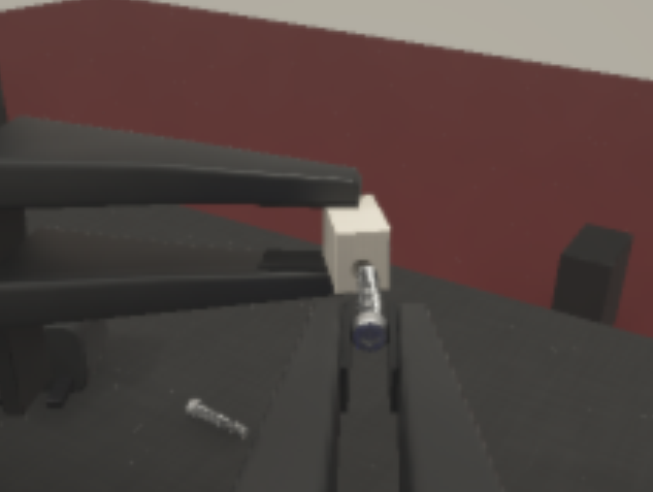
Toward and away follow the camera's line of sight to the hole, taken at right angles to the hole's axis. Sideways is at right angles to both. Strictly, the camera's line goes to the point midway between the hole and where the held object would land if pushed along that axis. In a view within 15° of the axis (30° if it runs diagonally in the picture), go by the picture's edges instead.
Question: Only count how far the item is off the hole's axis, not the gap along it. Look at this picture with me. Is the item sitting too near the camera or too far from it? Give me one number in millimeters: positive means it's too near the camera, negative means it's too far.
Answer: +2.0 mm
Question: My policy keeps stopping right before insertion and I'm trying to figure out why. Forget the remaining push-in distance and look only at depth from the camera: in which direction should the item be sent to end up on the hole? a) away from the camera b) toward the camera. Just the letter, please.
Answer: a
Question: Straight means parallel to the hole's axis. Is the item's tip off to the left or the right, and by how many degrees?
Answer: The right, 9°
